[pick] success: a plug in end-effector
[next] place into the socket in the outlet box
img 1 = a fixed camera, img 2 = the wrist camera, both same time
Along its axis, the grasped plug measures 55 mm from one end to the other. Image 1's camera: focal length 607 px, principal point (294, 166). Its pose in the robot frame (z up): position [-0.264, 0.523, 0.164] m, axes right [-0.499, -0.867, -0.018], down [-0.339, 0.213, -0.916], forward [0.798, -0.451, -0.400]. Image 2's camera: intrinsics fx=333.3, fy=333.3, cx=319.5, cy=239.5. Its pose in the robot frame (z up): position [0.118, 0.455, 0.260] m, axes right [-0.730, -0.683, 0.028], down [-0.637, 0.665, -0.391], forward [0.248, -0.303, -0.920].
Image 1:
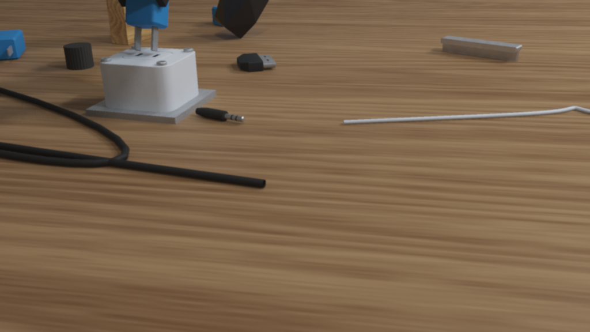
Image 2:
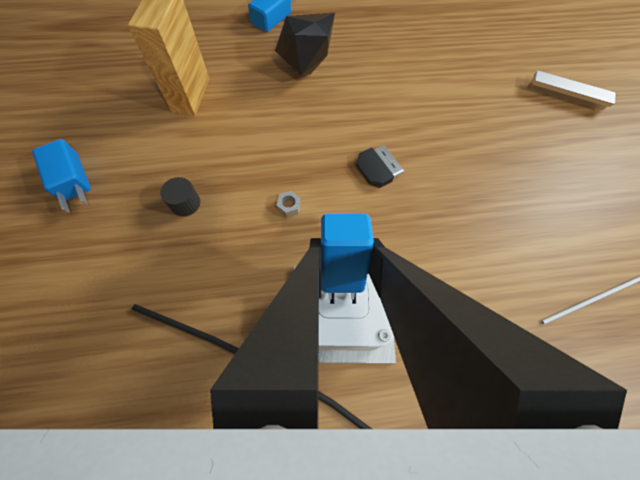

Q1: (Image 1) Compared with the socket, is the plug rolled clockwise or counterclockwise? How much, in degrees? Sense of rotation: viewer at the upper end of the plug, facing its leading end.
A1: 0°
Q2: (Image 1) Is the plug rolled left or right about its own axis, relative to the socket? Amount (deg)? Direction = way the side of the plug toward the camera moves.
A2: 0°
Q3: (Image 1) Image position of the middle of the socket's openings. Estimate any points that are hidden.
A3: (147, 55)
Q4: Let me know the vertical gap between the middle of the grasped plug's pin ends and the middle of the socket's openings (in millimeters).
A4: 2.7
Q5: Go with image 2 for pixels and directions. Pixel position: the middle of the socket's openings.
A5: (343, 297)
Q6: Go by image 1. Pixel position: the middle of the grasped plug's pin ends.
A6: (145, 50)
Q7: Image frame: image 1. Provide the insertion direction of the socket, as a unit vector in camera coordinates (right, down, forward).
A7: [0.02, 0.92, 0.40]
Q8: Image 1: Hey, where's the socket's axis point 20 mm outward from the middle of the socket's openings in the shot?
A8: (144, 24)
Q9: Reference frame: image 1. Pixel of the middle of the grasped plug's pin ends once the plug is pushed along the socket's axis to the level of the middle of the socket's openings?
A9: (146, 54)
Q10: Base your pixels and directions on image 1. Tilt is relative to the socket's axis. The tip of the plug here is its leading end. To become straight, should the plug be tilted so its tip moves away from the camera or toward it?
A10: It should be tilted so its tip moves away from the camera.
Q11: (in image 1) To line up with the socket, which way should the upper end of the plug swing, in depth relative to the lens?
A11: Toward the lens
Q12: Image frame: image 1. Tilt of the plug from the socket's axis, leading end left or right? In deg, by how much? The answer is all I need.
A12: 9° left
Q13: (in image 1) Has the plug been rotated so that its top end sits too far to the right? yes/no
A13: yes
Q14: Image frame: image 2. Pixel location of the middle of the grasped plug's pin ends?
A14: (341, 295)
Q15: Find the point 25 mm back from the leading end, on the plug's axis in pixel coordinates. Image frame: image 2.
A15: (343, 268)
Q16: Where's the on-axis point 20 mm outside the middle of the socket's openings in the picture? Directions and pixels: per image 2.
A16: (346, 288)
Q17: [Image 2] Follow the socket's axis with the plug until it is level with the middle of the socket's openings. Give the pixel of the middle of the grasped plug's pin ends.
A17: (340, 296)
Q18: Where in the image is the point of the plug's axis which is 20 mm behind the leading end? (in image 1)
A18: (146, 20)
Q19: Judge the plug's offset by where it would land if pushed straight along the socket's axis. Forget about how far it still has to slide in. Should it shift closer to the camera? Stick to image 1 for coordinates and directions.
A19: Yes
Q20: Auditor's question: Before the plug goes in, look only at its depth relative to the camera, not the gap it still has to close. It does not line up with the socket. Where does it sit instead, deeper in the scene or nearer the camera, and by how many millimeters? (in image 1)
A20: Deeper in the scene, 1.3 mm
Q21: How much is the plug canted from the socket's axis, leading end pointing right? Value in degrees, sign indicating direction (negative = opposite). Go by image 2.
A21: 2
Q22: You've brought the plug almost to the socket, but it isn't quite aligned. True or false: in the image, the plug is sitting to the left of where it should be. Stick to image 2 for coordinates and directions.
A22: True
